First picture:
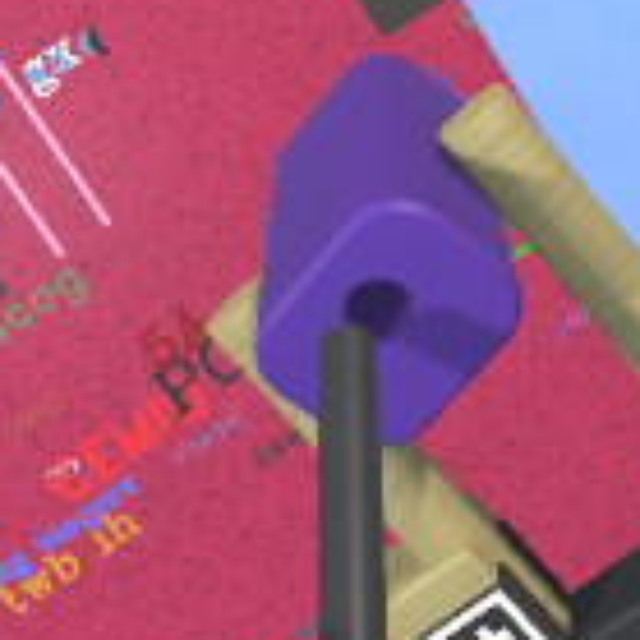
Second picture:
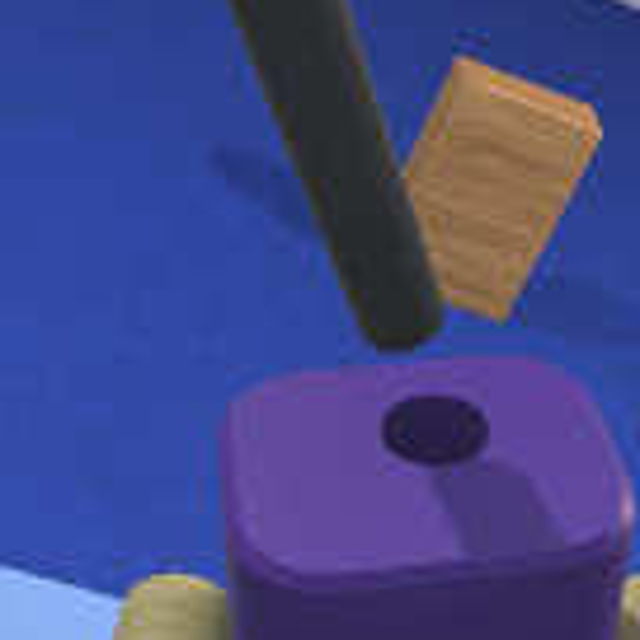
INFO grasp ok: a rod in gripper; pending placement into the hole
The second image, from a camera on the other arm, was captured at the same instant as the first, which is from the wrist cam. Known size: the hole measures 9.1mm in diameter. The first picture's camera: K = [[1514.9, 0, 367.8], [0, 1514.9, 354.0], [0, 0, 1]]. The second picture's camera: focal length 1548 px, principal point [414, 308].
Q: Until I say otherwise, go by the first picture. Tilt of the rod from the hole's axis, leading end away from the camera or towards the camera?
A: Towards
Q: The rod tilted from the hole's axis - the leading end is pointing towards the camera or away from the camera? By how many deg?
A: 21° towards
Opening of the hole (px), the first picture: [378, 311]
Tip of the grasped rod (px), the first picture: [347, 345]
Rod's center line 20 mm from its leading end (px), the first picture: [349, 478]
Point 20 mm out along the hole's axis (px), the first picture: [383, 386]
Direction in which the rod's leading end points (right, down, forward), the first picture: [-0.02, -0.74, 0.67]
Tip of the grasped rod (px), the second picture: [401, 316]
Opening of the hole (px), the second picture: [435, 429]
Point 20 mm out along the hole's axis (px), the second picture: [443, 226]
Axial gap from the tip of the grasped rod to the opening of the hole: 9.6 mm
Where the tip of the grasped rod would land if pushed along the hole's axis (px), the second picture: [399, 408]
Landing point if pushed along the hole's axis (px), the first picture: [347, 311]
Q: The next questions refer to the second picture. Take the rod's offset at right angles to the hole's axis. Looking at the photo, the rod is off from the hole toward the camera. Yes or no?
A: No
